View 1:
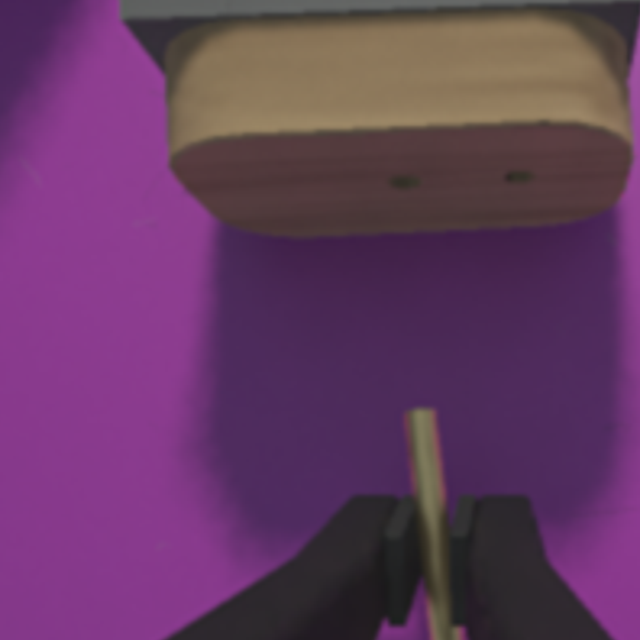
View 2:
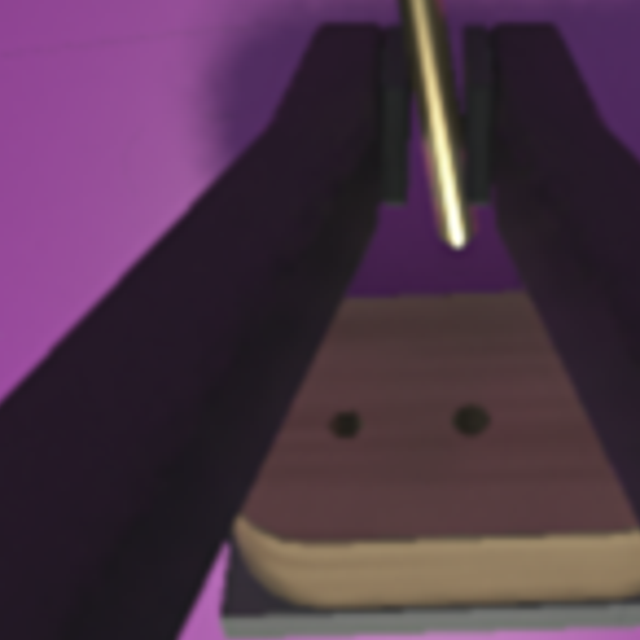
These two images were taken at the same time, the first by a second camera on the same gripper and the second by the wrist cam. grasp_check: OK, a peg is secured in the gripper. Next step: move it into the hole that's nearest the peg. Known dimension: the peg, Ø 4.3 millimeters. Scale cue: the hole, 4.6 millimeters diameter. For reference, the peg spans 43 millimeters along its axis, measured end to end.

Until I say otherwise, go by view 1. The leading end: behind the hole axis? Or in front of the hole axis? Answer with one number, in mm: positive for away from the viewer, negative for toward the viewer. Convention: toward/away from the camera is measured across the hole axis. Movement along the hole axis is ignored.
2.7
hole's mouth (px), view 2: [471, 419]
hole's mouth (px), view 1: [404, 182]
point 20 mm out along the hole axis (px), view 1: [413, 332]
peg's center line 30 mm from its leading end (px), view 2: [421, 4]
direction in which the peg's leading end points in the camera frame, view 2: [0.12, 0.75, 0.65]
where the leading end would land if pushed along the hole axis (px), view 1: [406, 189]
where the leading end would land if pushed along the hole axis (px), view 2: [471, 401]
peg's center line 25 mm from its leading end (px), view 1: [442, 600]
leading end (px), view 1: [419, 411]
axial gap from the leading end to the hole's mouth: 29.9 mm

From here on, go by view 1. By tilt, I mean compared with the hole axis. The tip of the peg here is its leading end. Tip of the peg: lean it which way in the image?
Right

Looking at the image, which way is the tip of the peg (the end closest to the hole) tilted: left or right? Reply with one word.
left
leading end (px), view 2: [458, 229]
